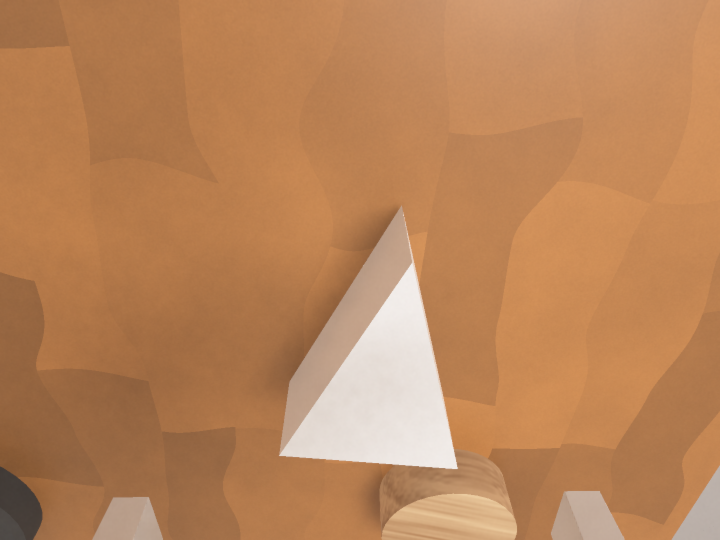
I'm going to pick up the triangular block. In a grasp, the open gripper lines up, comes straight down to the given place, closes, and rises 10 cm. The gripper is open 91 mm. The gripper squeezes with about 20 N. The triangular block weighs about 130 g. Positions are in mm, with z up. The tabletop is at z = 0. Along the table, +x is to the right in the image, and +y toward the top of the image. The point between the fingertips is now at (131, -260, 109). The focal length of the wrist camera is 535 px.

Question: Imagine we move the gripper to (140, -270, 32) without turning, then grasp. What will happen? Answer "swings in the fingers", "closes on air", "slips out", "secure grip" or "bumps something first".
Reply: secure grip
